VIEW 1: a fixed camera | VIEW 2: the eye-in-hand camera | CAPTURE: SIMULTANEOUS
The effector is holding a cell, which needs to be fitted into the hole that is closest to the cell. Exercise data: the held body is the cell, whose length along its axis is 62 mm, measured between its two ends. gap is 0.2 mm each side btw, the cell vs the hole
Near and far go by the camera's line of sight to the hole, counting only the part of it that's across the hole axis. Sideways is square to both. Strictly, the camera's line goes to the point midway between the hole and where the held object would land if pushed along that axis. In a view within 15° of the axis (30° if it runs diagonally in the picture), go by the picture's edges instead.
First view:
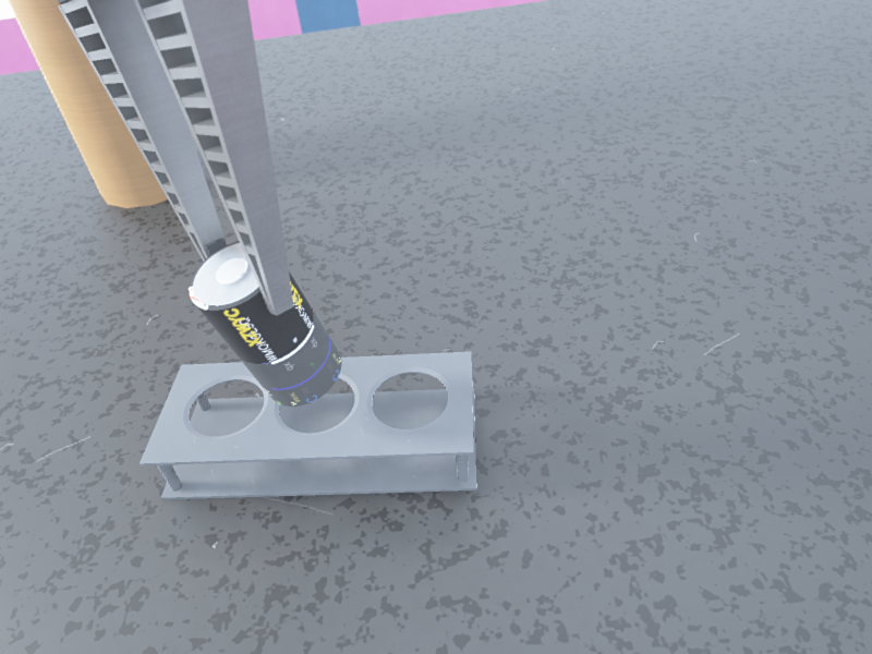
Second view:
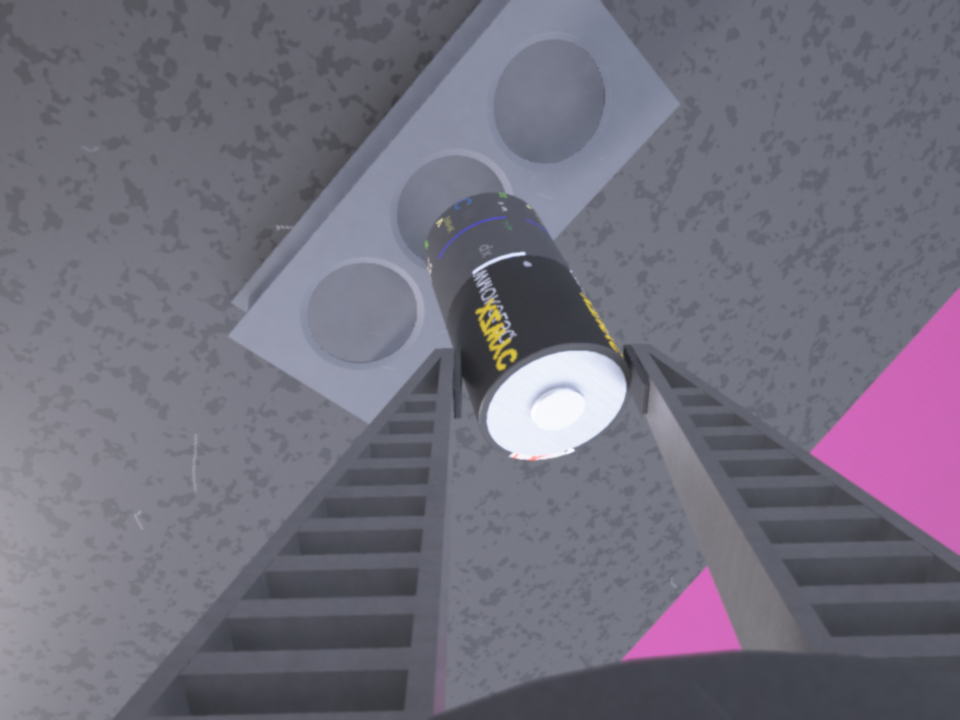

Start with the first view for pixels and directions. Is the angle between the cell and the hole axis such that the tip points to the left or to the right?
Right

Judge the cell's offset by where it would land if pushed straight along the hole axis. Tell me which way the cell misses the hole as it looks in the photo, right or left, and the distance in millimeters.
Left, 1.4 millimeters

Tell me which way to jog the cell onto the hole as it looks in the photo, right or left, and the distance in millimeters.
Right, 1.4 millimeters

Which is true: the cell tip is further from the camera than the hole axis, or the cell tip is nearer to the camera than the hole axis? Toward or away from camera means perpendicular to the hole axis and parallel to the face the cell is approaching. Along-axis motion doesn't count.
Nearer

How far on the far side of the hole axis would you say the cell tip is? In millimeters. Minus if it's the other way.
-3.9

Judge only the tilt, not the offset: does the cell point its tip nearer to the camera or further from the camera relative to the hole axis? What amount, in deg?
4 deg further
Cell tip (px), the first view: (304, 372)
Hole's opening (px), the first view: (316, 401)
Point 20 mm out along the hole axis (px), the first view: (307, 370)
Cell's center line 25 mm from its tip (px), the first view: (278, 335)
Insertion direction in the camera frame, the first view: [0.09, 0.74, 0.67]
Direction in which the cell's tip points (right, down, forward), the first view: [0.26, 0.62, 0.74]
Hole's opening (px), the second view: (453, 214)
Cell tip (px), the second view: (484, 247)
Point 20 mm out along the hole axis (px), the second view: (470, 235)
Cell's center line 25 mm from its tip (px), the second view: (509, 302)
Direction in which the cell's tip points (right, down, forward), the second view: [-0.24, -0.65, 0.72]
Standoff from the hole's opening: 22.7 mm
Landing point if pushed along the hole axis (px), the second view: (464, 222)
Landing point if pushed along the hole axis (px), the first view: (315, 409)
